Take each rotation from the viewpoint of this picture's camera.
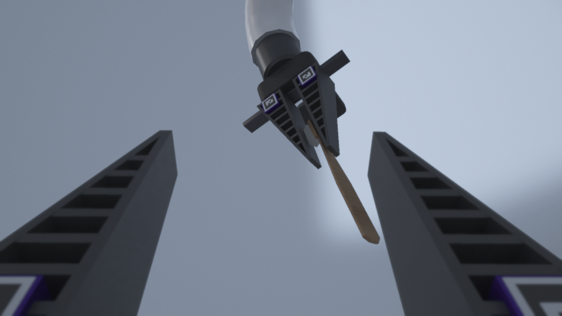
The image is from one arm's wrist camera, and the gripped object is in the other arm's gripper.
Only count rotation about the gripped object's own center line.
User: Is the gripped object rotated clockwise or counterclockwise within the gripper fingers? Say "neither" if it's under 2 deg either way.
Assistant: Counterclockwise

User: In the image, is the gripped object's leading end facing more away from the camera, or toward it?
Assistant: Toward
